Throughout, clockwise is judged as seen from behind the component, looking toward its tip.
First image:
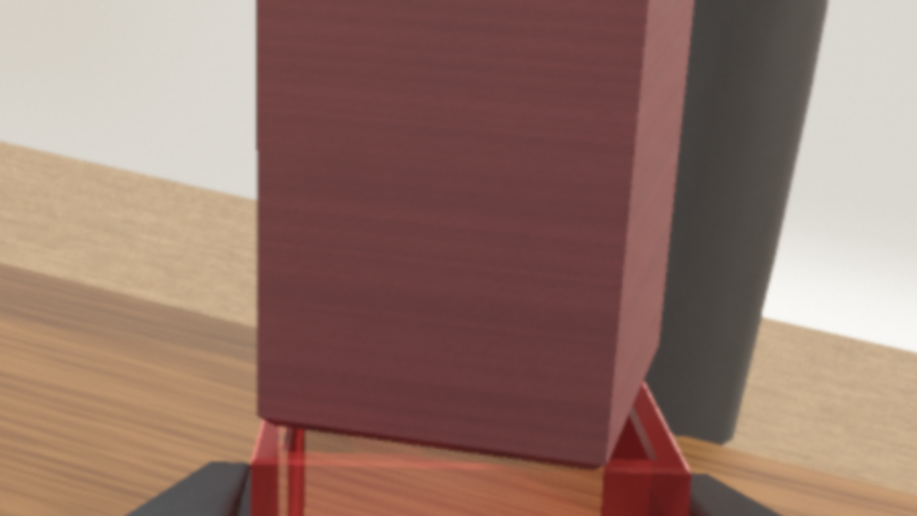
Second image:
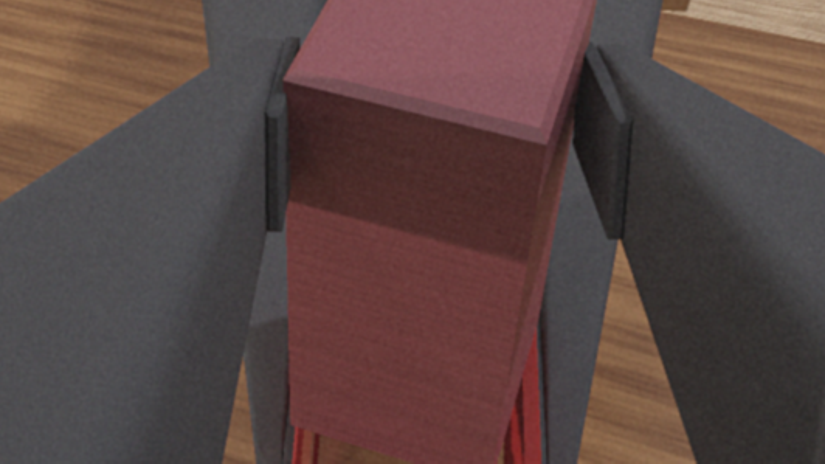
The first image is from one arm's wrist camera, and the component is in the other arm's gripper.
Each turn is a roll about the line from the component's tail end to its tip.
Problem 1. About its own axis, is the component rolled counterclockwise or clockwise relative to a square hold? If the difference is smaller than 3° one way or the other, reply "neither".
Clockwise

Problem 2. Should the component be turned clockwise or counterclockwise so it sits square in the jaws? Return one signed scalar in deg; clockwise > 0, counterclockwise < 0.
-17.0
